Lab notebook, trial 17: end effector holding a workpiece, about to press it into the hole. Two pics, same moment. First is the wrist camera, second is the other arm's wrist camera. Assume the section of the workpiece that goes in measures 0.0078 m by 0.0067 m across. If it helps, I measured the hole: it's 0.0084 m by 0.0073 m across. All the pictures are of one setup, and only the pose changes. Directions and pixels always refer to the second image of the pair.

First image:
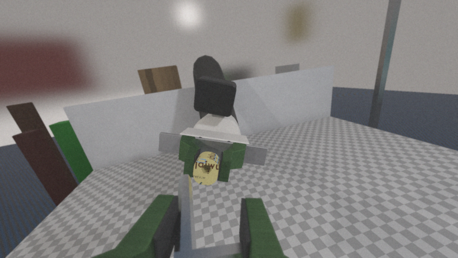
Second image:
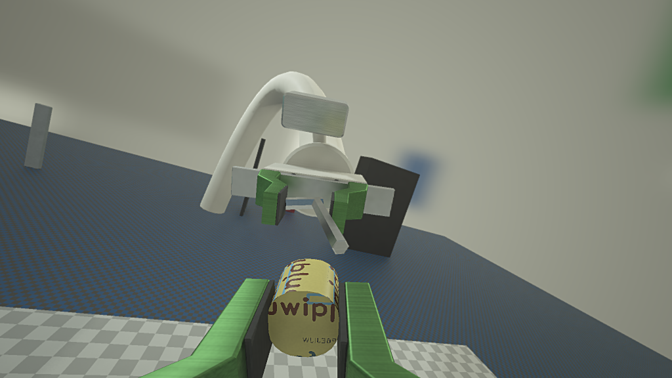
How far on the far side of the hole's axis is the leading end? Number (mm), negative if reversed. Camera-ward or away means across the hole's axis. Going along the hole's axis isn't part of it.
-2
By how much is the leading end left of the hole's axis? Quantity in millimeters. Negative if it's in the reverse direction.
-11
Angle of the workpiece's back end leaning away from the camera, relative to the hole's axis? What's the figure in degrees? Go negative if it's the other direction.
-1
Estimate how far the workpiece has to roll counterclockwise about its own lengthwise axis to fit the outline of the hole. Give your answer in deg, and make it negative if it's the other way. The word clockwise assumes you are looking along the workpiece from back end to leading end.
-2
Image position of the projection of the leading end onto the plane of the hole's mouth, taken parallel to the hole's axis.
(341, 278)
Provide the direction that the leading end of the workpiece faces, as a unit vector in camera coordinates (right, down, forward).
[0.26, 0.29, -0.92]
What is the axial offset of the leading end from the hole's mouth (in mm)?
21 mm

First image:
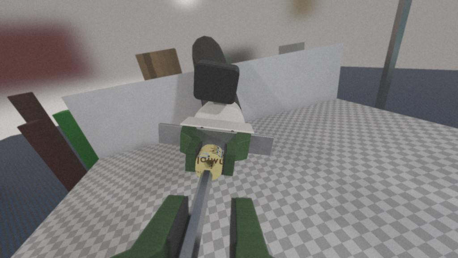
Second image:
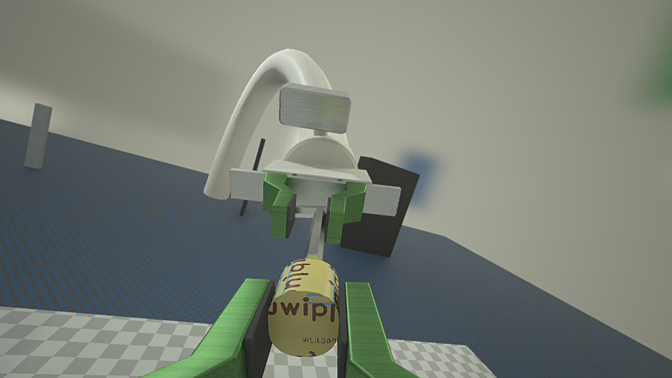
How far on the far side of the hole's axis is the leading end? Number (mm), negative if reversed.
0
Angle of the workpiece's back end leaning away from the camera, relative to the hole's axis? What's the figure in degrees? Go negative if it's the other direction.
0
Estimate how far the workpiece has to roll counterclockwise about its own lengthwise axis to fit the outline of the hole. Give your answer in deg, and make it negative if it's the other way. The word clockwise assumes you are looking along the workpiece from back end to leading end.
0
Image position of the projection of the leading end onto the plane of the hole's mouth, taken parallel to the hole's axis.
(308, 282)
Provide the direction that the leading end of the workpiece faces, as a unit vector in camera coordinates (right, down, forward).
[0.01, 0.26, -0.97]
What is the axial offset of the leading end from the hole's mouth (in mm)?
13 mm

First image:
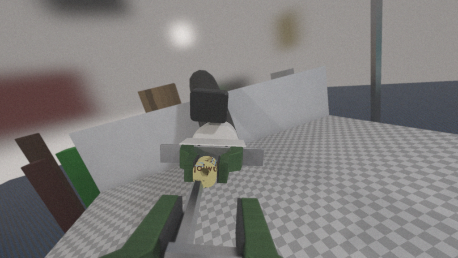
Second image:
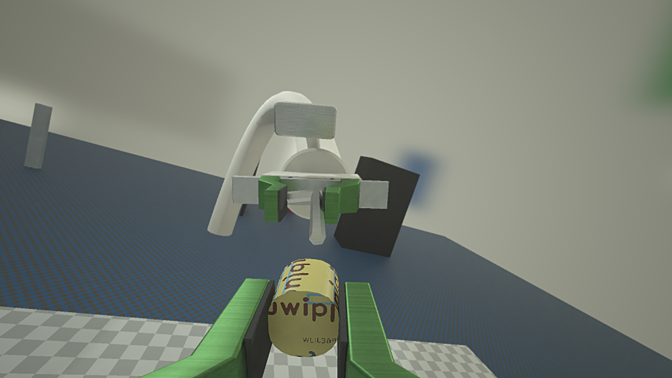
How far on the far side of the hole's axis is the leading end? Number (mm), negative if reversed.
-2
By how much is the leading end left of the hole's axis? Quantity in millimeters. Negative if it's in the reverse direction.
0
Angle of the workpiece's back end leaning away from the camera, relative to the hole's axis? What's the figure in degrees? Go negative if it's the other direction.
-4
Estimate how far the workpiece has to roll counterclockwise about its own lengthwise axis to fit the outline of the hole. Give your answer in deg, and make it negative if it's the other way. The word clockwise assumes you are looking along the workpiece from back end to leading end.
7
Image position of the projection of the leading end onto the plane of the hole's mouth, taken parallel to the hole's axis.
(311, 276)
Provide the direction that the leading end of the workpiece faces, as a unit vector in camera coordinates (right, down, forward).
[0.08, 0.34, -0.94]
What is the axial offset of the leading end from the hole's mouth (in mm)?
28 mm
